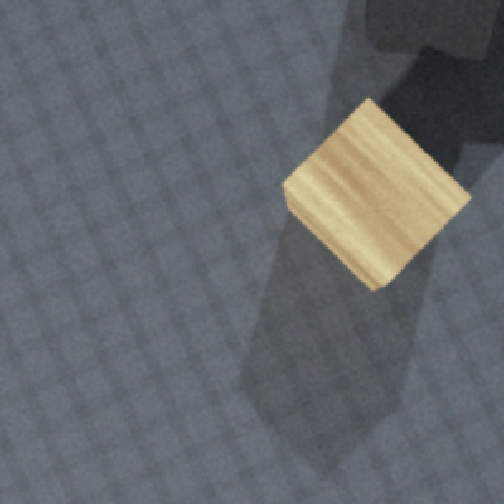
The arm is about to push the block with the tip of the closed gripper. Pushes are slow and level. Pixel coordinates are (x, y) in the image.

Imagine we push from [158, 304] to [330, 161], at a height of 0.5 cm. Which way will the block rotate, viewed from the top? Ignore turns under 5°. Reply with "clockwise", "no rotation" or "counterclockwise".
clockwise
